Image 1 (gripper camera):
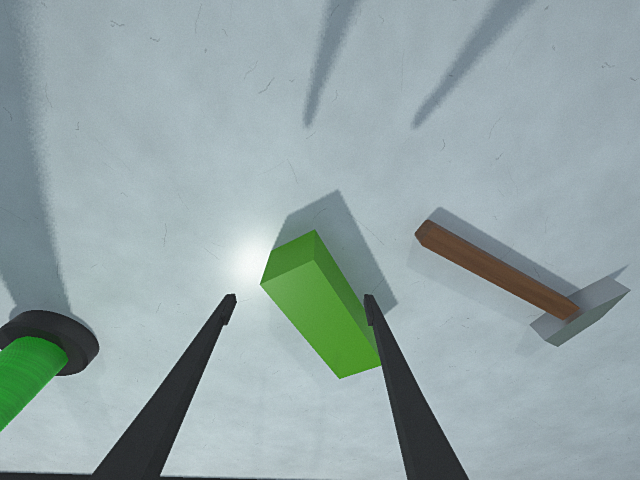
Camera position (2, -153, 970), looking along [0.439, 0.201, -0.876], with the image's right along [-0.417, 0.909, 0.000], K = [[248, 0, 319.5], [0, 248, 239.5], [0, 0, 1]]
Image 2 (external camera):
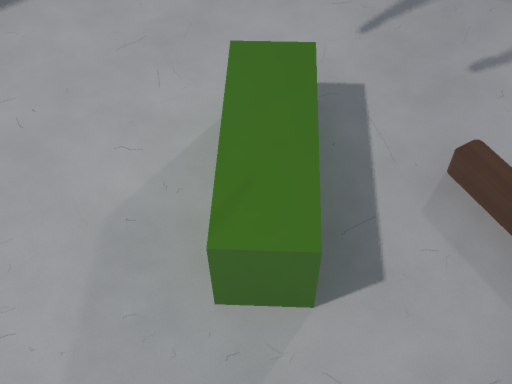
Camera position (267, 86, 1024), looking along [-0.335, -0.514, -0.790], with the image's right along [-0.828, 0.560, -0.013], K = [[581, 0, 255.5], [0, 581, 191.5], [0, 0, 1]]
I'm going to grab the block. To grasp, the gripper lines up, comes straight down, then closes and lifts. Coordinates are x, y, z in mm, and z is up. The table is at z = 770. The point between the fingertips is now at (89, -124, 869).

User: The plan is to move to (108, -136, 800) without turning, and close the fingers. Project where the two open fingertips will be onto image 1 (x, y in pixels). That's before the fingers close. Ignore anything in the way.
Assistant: (240, 249) and (325, 250)

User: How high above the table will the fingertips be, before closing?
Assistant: 30 mm

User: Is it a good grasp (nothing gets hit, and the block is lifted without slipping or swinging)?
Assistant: No

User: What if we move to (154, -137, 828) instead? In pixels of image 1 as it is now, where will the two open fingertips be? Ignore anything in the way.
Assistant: (213, 314) and (300, 314)

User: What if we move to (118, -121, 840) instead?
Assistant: (242, 299) and (341, 299)

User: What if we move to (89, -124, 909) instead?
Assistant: (206, 367) and (379, 368)

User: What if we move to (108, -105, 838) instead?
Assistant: (269, 295) and (367, 296)

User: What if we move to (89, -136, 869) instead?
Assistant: (214, 290) and (344, 291)

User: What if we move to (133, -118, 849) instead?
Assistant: (236, 326) and (335, 326)

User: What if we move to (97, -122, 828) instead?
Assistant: (253, 265) and (351, 266)

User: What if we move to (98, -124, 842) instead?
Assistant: (244, 278) and (350, 279)
